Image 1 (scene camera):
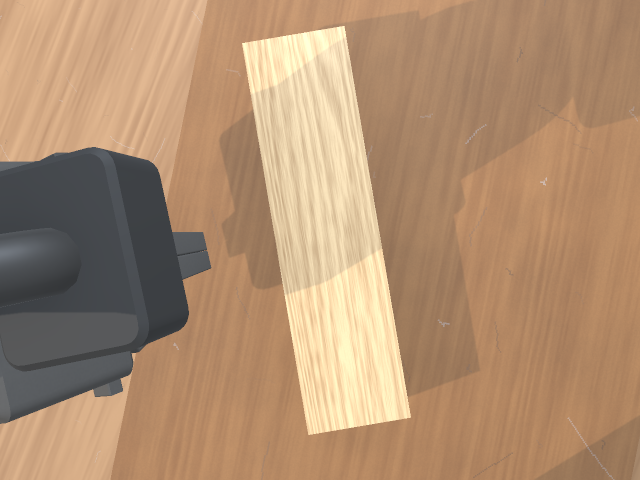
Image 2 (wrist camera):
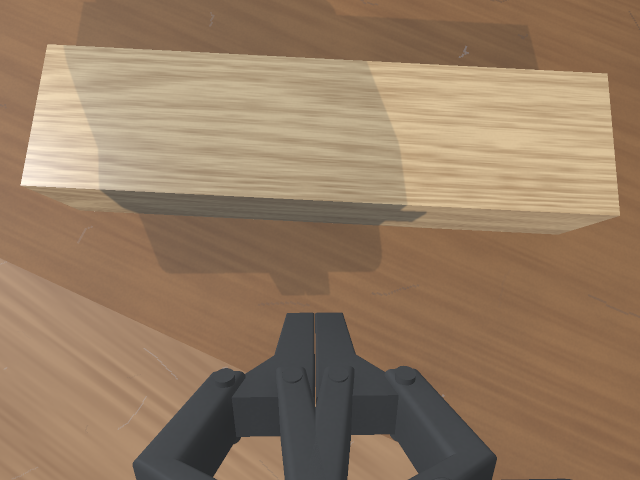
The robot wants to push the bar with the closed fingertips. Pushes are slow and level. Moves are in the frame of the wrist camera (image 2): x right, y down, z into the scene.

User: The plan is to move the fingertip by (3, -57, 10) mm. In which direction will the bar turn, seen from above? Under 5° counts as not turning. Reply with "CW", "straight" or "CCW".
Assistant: straight

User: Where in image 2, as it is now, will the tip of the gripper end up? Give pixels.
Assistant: (325, 148)

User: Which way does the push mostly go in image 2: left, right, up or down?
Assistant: up

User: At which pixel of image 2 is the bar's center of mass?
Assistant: (323, 147)

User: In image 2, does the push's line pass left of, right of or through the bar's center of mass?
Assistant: Through it

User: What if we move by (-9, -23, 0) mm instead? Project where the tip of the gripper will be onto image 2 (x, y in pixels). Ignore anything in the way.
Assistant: (284, 254)

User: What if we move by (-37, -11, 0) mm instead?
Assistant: (192, 291)

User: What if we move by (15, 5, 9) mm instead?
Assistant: (361, 339)
